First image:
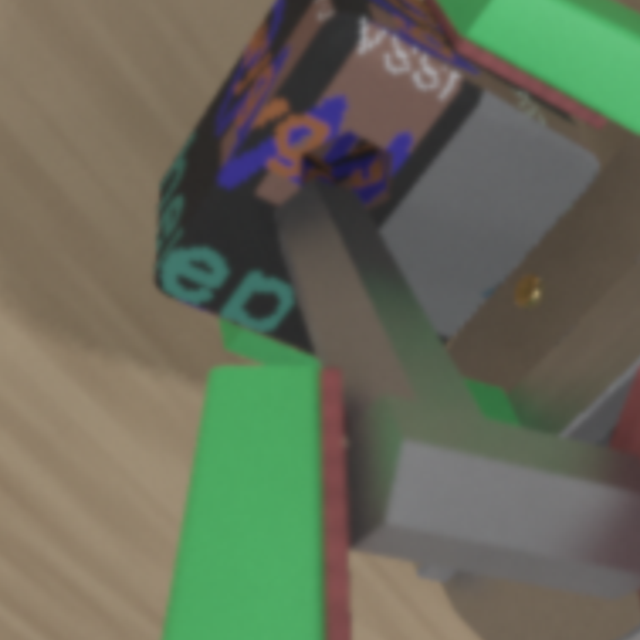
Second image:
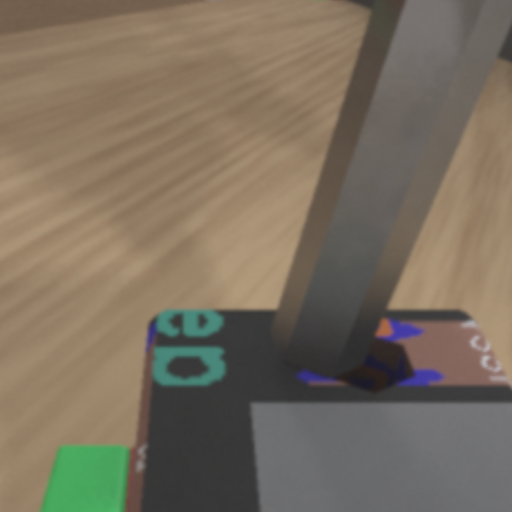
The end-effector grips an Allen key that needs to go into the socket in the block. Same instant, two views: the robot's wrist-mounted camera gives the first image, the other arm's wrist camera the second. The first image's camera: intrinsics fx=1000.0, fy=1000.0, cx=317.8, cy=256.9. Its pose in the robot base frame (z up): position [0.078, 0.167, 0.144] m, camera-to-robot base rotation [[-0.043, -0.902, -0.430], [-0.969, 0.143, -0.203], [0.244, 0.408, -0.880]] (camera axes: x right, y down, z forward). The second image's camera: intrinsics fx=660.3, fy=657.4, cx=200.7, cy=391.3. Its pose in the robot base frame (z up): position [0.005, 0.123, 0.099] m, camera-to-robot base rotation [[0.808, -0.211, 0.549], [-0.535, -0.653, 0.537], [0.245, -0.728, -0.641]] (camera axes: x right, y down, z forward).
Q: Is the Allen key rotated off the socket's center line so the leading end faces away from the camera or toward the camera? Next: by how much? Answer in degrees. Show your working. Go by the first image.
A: If it were straight, the Allen key would be seen about 35° from end-on
It's seen about 26° from end-on
Its tail end leans 35 - 26 = 9° toward the camera, so its leading end points away from the camera
Answer: away, 9°
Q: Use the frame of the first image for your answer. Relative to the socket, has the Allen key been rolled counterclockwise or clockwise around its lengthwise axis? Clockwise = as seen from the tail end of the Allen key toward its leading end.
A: counterclockwise
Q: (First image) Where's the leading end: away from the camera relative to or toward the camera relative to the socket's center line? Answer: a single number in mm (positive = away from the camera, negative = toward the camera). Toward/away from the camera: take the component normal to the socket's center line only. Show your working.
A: The first image: leading end at (318, 220), socket at (345, 177)
The second image: leading end at (313, 353), socket at (364, 359)
Let g be the gap along the axis, d the offset away from the first image's camera, and s the offset to the right in the first image
s ≈ -3.0 mm
In the first image it looks 3.1 mm out along the axis: 0.54 g + 0.84 d + 0.03 s = 3.1
In the second image it looks -0.2 mm out along the axis: 0.81 g - 0.51 d - 0.29 s = -0.2
Solving: g = 0.8 mm, d = 3.3 mm
Answer: 3.3
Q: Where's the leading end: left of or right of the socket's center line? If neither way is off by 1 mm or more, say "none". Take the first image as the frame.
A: left
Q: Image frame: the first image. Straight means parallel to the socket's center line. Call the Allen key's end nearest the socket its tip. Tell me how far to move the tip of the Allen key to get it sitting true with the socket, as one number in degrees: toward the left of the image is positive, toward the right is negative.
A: -6°
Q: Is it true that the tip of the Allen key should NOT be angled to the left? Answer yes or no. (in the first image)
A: yes
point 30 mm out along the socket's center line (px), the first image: (405, 443)
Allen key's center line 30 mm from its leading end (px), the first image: (408, 424)
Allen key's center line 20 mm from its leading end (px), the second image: (404, 110)
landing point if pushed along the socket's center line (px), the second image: (312, 360)
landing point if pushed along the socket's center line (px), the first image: (317, 215)
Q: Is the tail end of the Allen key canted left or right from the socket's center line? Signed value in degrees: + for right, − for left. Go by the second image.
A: 11
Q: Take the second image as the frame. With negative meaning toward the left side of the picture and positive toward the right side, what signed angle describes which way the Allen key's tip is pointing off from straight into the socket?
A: -11°
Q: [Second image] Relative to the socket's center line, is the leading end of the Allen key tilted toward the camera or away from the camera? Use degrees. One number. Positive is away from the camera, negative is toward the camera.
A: -5
